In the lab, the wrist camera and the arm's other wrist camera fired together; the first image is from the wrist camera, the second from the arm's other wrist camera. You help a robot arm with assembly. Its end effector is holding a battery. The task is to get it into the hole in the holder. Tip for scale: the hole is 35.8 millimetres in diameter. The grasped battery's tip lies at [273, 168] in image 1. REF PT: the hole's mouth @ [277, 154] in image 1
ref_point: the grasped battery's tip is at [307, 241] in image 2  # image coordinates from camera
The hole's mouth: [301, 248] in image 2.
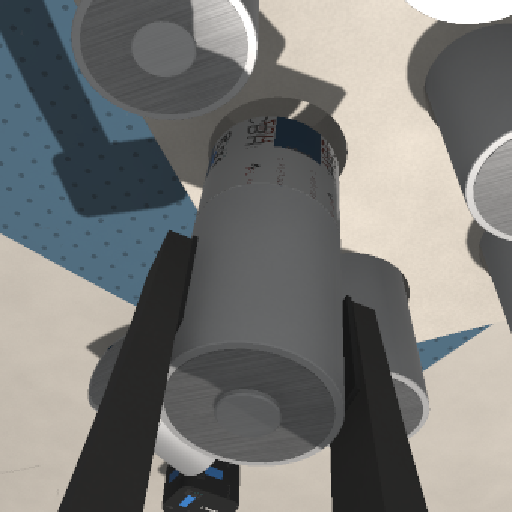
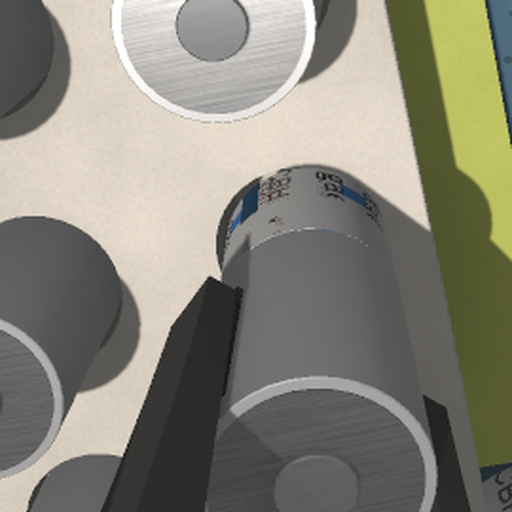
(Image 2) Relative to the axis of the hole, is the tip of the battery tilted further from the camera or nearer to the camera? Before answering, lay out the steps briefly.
If it were straight, the battery would be seen about 28° from end-on
It's seen about 31° from end-on
Its back end leans 31 - 28 = 3° further from the camera, so its tip points nearer to the camera
Final answer: Nearer
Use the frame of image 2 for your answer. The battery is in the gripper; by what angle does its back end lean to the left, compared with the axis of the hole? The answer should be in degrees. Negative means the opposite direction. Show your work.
Tip at [307, 241]
50 mm back along its center line: [313, 424]
If it were straight, that would be at [288, 410]
The difference has a component of 26.8 px to the right
At about 6.82 px/mm, that's 26.8 / 6.82 = 3.9 mm
Its back end leans asin(3.9 / 50) = 4° that way, so its tip points to the left
Final answer: -4
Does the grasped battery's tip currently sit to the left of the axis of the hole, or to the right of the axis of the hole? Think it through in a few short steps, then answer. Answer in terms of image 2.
Tip at [307, 241], hole at [301, 248]
Gap along the axis ≈ 2.0 mm
Pushed straight in, it lands at [308, 236]
Its miss has a component of 5.5 px to the right
Scale that way ≈ 4.81 px/mm
Offset = 5.5 / 4.81 = 1.1 mm
Final answer: Right
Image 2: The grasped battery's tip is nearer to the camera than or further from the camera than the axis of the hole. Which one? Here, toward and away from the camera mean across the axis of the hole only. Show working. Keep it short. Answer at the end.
Image 2: tip at [307, 241], hole at [301, 248]
Image 1: tip at [273, 168], hole at [277, 154]
Let g be the gap along the axis, d the offset away from image 2's camera, and s the offset to the right in image 2
s ≈ 1.2 mm
In image 2 it looks -1.5 mm out along the axis: 0.48 g + 0.88 d - 0.01 s = -1.5
In image 1 it looks 3.5 mm out along the axis: 0.66 g - 0.75 d + 0.02 s = 3.5
Solving: g = 2.1 mm, d = -2.8 mm
Final answer: Nearer
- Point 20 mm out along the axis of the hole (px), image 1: [279, 214]
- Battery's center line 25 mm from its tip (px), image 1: [265, 245]
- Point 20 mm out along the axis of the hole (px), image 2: [294, 303]
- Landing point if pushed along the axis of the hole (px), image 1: [273, 163]
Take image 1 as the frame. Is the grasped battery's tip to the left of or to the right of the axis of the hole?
Left
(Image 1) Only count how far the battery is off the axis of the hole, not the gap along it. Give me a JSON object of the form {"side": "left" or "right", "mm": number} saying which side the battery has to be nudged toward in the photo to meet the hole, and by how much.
{"side": "right", "mm": 1.0}
